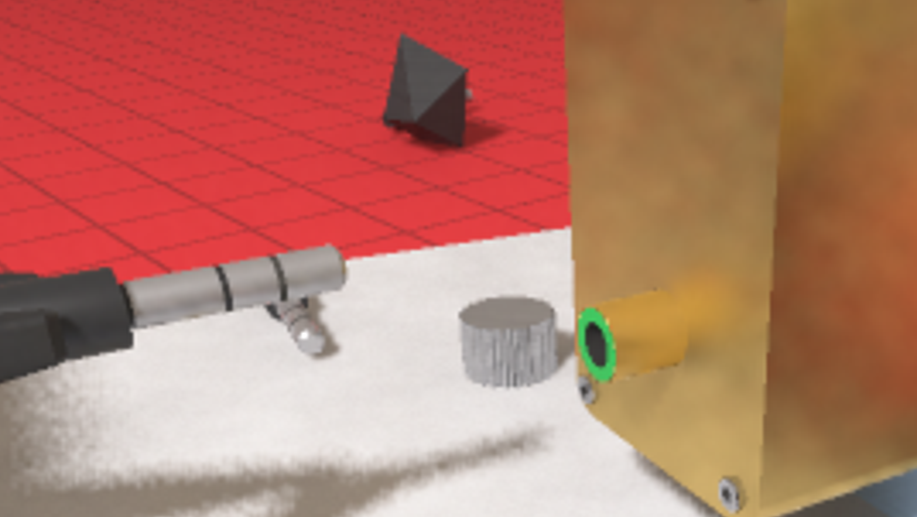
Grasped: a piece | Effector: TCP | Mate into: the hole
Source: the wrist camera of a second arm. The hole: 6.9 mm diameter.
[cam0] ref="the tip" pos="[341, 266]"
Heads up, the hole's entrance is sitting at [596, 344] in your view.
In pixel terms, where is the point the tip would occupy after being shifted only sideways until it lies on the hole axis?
[407, 390]
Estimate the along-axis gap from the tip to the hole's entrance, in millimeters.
29.3 mm
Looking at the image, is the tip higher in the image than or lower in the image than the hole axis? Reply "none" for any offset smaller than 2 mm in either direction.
higher
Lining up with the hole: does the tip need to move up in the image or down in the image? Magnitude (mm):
down, 18.3 mm
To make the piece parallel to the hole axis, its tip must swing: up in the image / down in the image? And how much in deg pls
0°
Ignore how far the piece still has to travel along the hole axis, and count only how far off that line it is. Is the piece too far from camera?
Yes
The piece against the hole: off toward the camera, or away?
away
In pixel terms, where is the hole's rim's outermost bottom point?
[601, 368]
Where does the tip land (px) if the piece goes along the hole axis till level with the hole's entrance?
[525, 231]
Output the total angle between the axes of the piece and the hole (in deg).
0°
